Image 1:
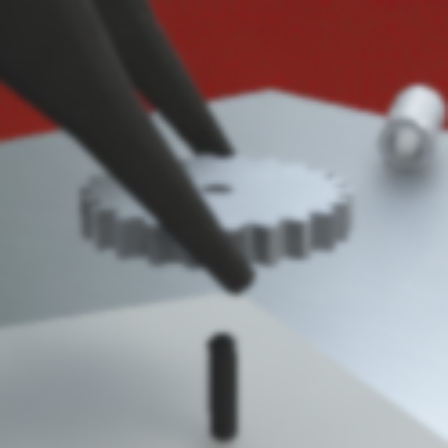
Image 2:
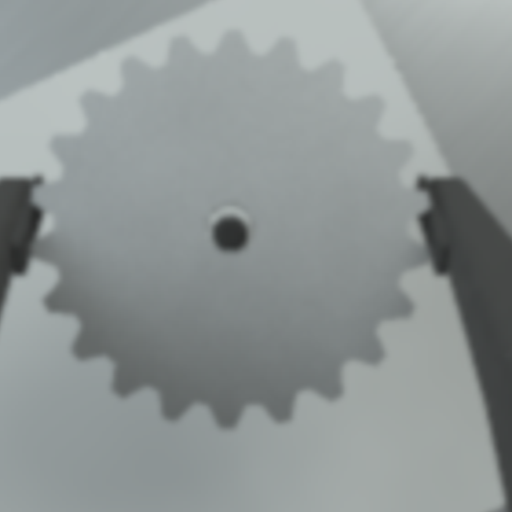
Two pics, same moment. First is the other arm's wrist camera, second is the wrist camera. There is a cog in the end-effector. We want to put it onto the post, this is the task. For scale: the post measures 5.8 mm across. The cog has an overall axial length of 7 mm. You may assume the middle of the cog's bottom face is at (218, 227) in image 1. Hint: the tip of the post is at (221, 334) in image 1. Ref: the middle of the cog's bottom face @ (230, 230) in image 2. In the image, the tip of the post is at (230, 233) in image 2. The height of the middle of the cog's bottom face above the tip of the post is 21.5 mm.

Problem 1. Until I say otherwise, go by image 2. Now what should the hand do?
It's lined up and straight, so push it straight on.
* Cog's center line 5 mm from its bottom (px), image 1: (218, 201)
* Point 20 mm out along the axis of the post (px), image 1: (219, 235)
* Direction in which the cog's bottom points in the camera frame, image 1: [-0.06, 0.92, 0.39]
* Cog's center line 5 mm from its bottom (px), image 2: (230, 229)
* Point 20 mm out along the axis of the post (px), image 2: (230, 229)
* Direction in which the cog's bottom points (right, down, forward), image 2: [0.00, 0.24, 0.97]
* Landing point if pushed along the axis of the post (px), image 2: (230, 234)
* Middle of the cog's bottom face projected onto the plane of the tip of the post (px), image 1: (221, 334)

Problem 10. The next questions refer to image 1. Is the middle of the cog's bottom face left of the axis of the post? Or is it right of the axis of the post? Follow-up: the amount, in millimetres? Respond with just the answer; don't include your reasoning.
0 mm

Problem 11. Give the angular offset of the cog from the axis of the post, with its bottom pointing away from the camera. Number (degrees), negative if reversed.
0
